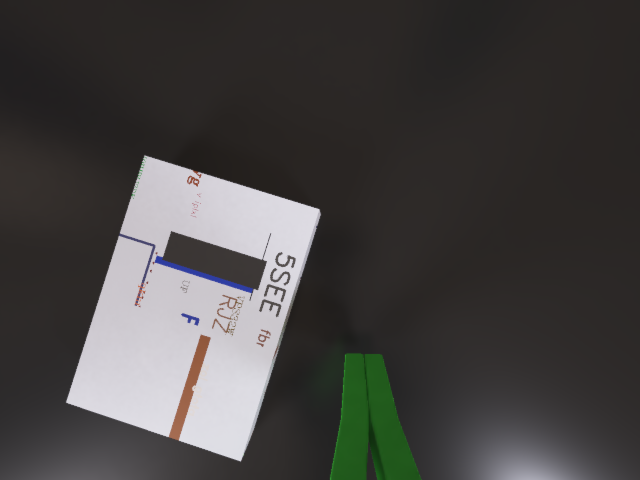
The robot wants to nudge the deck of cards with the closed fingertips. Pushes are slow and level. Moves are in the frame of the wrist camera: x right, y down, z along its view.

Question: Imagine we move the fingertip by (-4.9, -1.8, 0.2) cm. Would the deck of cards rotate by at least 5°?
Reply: No.
